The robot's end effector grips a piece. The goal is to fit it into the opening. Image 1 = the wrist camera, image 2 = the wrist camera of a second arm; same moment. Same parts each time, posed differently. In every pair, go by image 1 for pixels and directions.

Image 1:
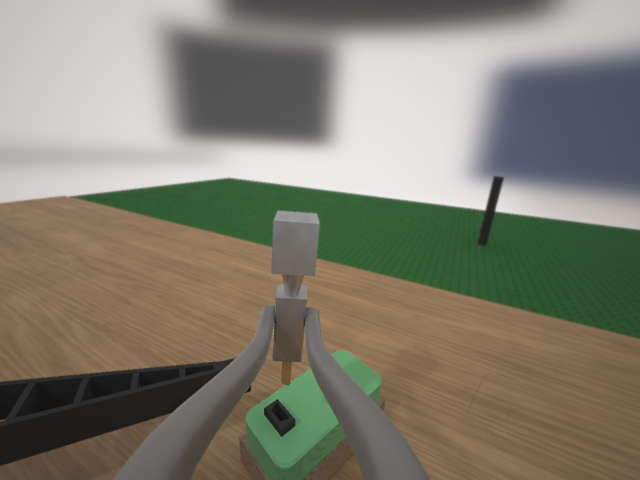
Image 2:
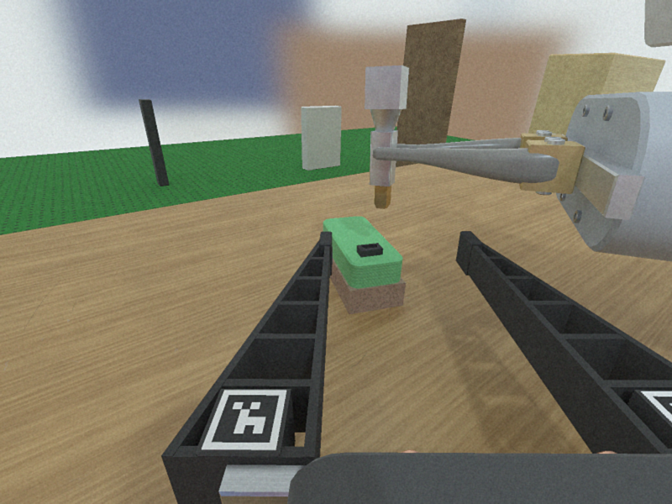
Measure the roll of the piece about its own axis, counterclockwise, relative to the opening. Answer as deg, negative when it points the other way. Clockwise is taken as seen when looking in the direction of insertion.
-39.8
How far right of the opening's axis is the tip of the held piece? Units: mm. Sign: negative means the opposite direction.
3
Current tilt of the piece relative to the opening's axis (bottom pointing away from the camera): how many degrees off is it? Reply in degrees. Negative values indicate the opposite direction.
-2.8
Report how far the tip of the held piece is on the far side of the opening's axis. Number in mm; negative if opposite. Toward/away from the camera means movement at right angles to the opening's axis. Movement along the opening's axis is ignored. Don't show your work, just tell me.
-4
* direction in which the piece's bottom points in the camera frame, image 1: [-0.09, 0.96, 0.27]

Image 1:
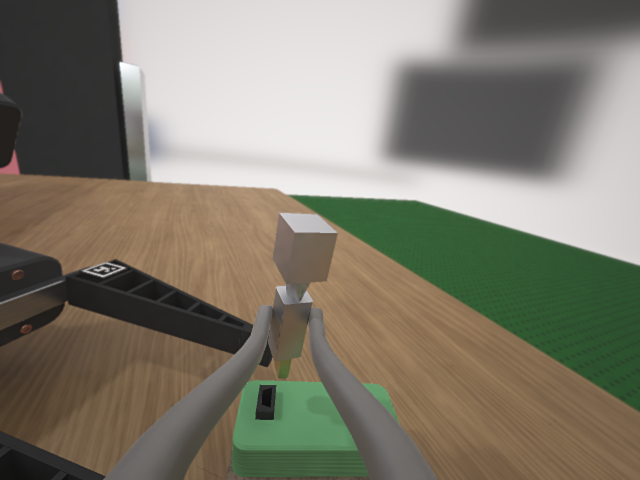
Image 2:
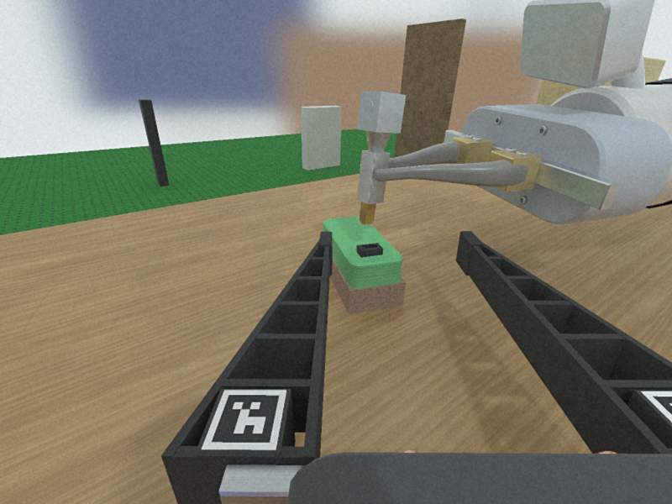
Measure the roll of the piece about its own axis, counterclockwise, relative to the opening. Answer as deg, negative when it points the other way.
19.3
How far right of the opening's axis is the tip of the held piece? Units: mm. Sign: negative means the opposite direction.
4
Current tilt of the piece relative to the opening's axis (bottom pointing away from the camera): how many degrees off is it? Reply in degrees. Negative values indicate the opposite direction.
4.8
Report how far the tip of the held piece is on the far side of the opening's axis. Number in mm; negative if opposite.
1
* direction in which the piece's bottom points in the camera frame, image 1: [-0.18, 0.91, 0.37]

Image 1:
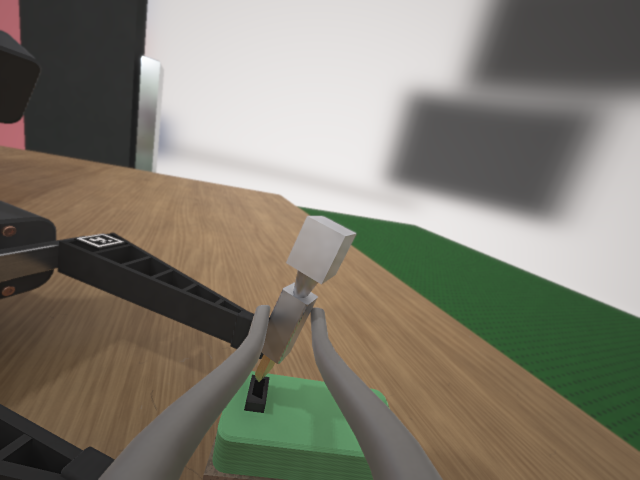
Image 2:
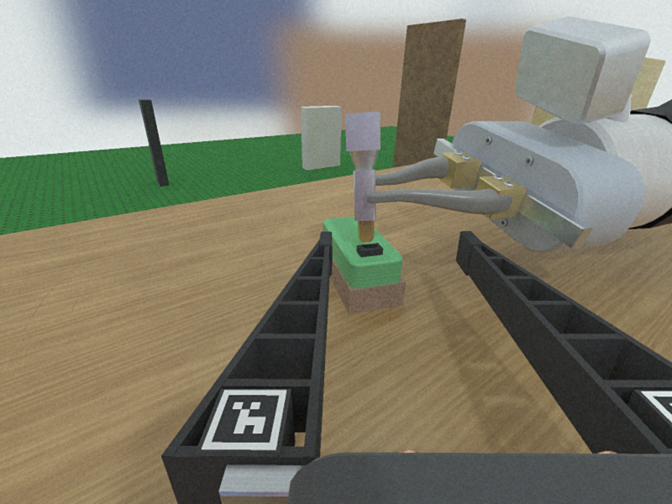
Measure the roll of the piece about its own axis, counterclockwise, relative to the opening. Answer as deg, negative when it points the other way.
-26.1
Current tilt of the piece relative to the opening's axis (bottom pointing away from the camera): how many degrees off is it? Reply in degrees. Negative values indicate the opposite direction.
-0.8
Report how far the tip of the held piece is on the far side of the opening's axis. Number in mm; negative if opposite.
3
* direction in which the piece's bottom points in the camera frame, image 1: [-0.42, 0.88, 0.22]

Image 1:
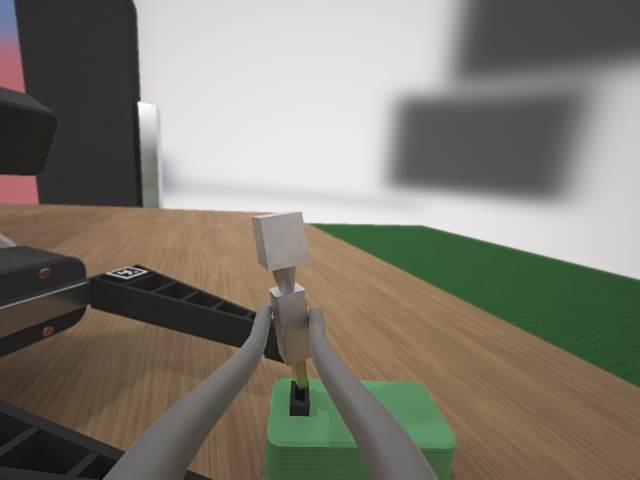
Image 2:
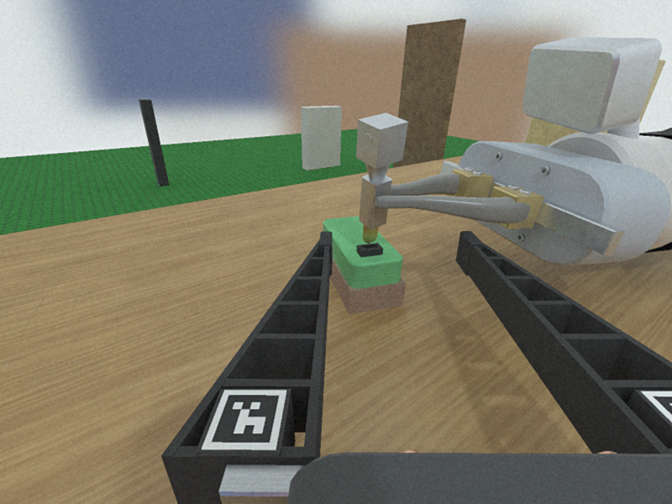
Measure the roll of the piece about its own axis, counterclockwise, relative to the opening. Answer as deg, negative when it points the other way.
20.1
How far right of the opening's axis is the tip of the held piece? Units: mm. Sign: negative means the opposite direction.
0
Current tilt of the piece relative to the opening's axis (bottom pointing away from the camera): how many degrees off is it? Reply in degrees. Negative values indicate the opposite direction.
-3.0
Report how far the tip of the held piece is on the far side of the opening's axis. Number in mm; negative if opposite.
0
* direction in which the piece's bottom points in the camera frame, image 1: [0.13, 0.98, 0.16]

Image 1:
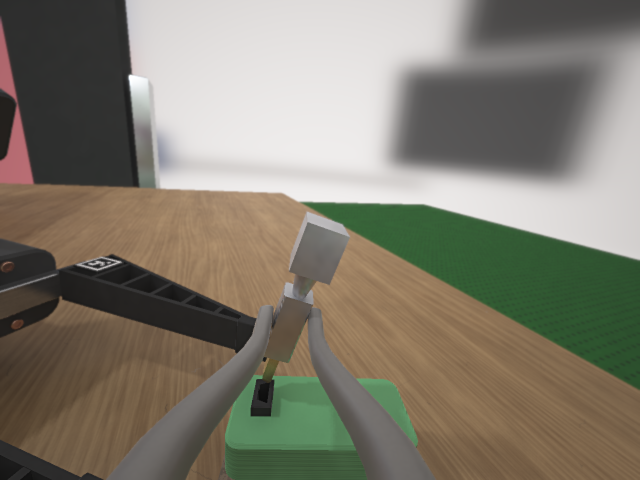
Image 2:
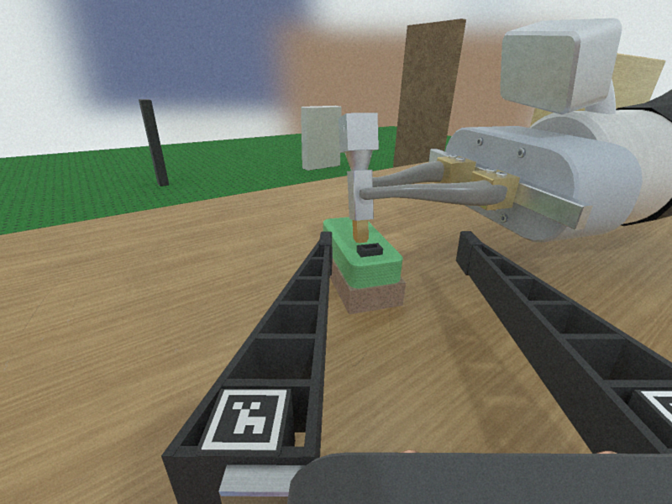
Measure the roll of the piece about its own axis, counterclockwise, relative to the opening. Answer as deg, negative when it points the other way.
0.0
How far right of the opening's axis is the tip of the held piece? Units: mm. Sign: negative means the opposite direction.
1
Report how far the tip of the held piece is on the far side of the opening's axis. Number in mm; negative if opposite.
5
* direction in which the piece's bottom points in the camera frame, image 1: [-0.36, 0.90, 0.25]
